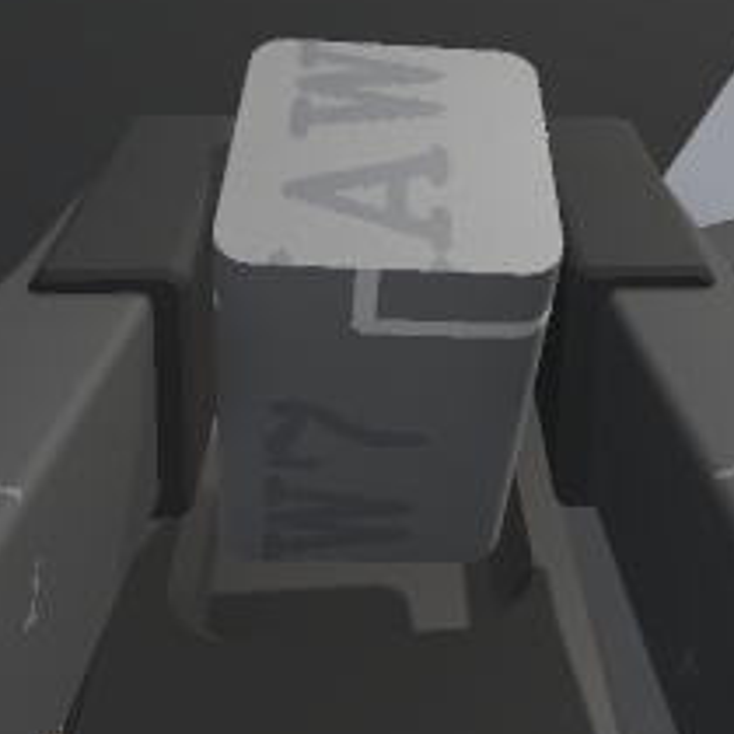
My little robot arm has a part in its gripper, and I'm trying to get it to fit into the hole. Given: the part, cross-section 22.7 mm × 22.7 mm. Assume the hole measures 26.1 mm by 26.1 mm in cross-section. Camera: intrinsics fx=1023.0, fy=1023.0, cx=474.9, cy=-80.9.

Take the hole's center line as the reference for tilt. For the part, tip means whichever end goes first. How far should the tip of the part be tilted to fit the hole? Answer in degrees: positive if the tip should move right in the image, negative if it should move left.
+3°
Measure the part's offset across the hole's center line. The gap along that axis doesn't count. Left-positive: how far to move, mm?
1 mm
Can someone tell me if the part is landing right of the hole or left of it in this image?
It's landing right of it.
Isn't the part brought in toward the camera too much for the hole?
Yes
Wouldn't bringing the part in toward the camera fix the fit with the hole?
No
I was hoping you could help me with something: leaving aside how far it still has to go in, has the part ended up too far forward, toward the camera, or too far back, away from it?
forward
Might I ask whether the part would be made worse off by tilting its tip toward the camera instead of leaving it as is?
No
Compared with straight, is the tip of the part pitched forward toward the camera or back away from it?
The tip is pitched back away from the camera.
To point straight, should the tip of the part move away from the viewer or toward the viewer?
toward
